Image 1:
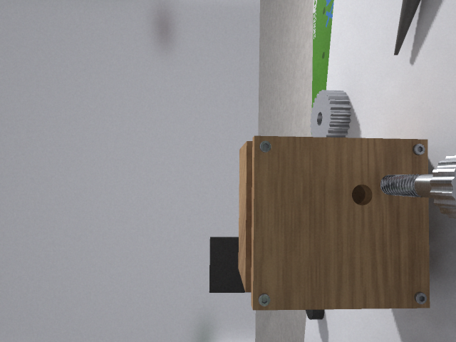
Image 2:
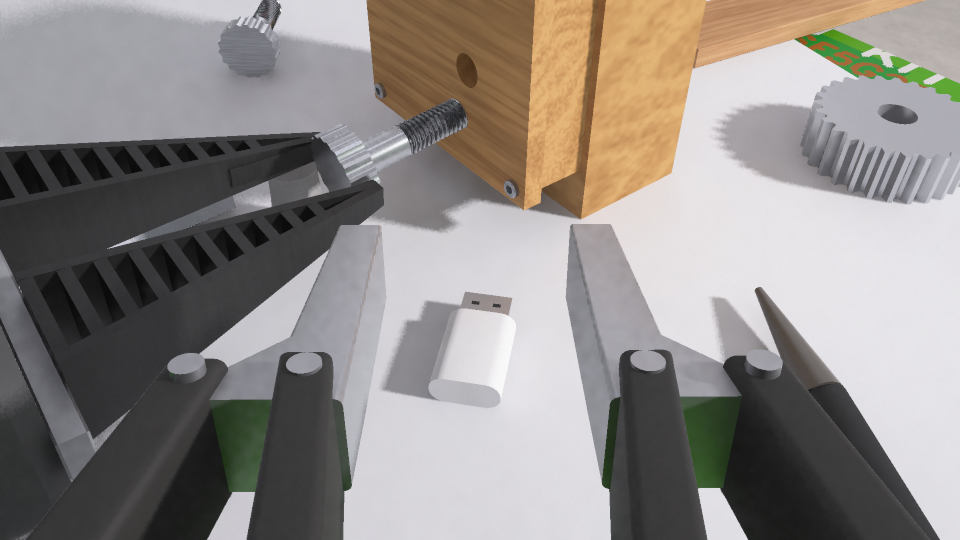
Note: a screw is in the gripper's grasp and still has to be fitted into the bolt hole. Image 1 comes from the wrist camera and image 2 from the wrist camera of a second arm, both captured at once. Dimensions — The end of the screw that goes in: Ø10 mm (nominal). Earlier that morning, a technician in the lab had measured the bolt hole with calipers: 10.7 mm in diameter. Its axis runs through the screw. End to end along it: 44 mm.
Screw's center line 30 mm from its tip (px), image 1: (443, 186)
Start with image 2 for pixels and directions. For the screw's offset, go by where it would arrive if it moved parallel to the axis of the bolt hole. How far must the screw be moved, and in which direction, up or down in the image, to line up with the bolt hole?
10.9 mm up
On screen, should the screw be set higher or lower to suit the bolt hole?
higher
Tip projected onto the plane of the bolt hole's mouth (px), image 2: (477, 105)
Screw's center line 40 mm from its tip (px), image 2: (345, 168)
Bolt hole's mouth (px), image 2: (466, 70)
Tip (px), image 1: (388, 184)
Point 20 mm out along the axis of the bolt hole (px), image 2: (411, 90)
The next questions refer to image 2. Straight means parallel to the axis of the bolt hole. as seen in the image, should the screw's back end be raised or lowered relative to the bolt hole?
it should be raised.
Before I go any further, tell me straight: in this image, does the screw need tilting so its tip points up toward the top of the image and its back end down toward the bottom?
No
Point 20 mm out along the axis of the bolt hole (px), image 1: (386, 197)
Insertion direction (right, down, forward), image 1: [-0.05, 0.03, 1.00]
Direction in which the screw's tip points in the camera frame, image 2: [0.79, -0.47, 0.39]
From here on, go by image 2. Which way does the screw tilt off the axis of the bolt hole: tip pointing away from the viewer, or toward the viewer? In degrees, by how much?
Toward, 3 degrees
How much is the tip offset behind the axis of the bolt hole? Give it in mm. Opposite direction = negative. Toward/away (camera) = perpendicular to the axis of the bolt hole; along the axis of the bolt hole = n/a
+1.1
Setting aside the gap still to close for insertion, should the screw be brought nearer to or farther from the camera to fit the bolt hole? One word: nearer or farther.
nearer
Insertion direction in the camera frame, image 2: [0.79, -0.40, 0.46]
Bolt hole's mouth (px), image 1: (362, 194)
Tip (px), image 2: (459, 112)
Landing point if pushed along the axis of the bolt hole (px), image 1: (380, 184)
